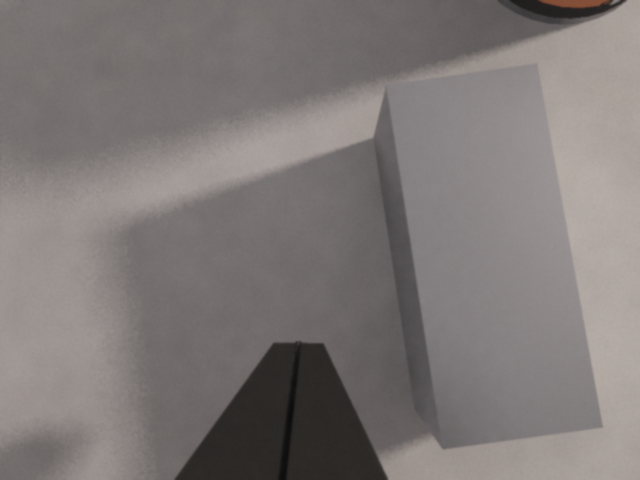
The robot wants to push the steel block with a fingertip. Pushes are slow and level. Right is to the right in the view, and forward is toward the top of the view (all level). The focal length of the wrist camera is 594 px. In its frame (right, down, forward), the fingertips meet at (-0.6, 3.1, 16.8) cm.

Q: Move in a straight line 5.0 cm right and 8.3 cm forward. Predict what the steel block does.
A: It slides, and turns clockwise by about 25° (seen from above).

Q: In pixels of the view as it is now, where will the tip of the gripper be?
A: (471, 64)

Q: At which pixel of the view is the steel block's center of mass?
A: (468, 257)

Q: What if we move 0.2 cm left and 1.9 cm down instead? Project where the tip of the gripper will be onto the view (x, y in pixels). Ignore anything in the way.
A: (295, 345)

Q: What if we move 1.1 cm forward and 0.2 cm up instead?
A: (298, 310)
